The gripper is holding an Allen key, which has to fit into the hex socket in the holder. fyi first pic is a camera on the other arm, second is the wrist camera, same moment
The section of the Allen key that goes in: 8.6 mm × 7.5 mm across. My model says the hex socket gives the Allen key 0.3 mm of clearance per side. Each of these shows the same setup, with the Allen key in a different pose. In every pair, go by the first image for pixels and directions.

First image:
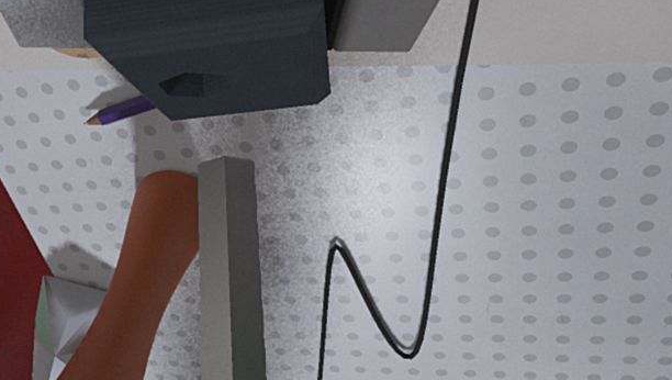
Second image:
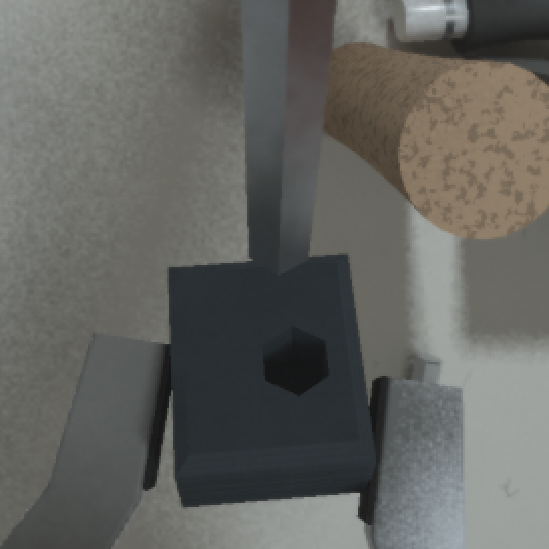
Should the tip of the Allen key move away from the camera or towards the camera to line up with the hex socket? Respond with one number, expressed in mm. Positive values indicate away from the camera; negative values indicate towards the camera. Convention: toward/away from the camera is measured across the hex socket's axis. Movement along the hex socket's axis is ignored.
-12
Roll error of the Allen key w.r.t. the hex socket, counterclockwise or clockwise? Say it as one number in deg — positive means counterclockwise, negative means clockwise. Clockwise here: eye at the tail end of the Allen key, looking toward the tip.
-7
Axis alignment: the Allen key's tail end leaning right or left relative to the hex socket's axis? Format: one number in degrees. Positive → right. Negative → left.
-1
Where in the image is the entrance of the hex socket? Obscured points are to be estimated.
[195, 85]
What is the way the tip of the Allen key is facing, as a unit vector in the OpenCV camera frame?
[-0.03, -0.92, 0.39]

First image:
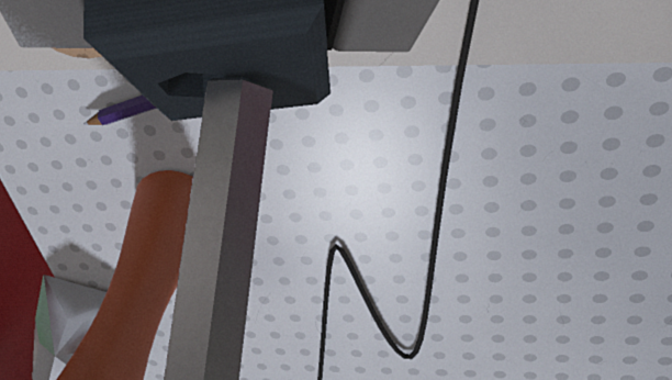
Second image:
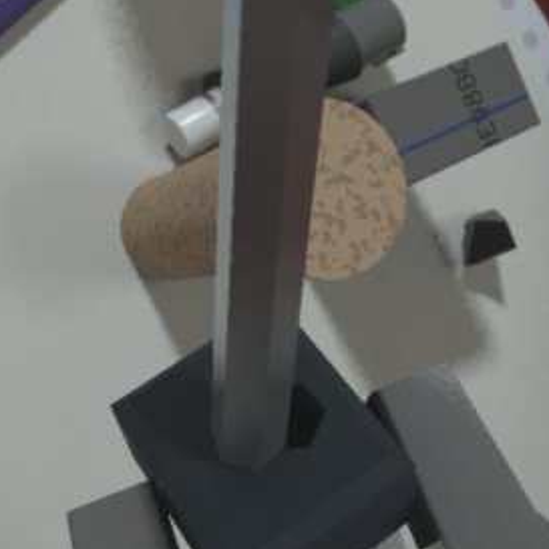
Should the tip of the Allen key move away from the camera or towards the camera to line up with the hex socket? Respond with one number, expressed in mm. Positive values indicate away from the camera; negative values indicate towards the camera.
1
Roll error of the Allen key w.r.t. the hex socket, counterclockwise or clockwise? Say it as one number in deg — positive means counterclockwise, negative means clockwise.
-16
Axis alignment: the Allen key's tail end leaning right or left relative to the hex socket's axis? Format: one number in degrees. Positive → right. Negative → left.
-11
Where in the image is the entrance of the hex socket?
[195, 85]
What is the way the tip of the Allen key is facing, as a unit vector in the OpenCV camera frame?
[0.14, -0.96, 0.25]

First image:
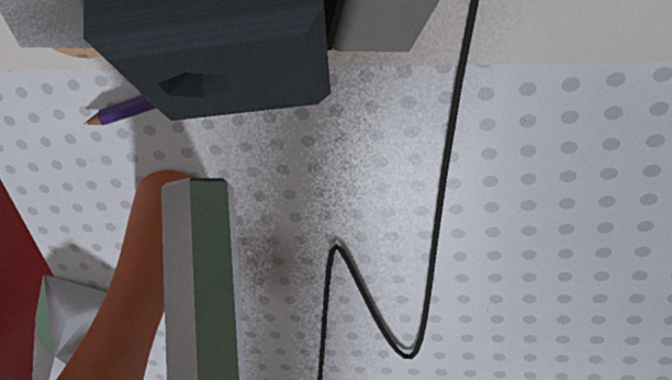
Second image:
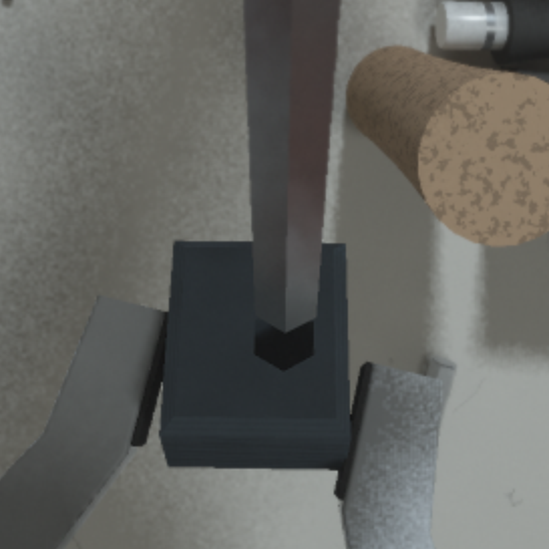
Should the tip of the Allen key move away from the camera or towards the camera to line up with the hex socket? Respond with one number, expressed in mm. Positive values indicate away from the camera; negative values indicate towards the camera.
0
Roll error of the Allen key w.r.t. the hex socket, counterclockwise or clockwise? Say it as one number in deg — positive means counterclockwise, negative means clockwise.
-1
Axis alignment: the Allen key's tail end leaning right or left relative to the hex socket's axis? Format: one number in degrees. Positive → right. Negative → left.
0
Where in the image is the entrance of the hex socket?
[195, 85]
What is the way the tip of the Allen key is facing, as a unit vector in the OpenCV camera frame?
[-0.05, -0.96, 0.29]

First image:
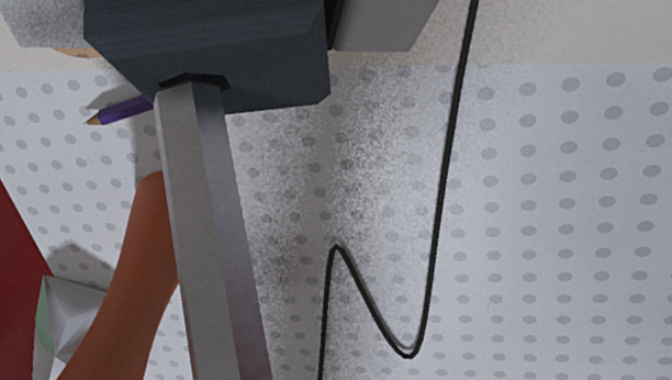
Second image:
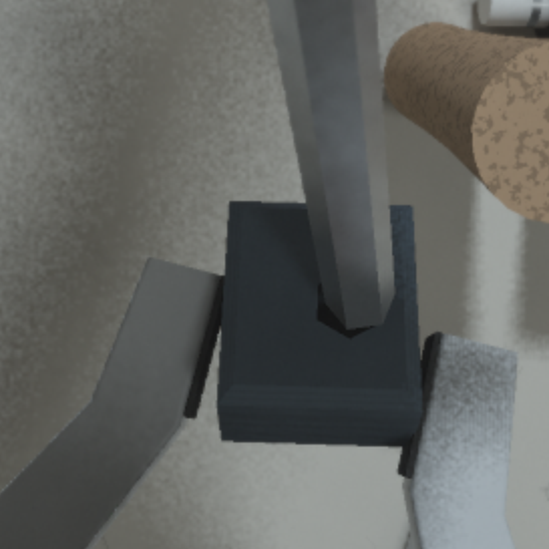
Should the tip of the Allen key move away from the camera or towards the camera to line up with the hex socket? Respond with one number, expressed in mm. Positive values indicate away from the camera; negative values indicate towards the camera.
-1
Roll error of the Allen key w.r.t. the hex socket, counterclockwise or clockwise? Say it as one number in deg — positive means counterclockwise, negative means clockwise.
-22
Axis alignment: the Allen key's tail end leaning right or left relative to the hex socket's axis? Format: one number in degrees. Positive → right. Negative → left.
6
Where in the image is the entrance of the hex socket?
[195, 85]
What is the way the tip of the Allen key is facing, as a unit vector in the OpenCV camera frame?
[-0.16, -0.93, 0.31]
